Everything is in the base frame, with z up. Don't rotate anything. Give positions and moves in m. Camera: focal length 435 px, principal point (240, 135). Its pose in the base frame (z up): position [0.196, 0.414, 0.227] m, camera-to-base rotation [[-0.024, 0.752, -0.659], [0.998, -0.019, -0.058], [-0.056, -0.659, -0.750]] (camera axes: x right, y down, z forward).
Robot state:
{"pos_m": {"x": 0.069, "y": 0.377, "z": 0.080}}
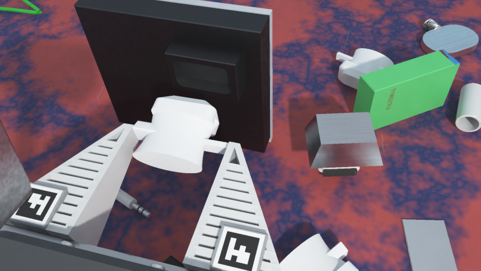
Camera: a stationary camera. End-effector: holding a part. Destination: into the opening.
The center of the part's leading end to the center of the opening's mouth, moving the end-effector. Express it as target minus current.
{"x": -0.025, "y": 0.003, "z": -0.005}
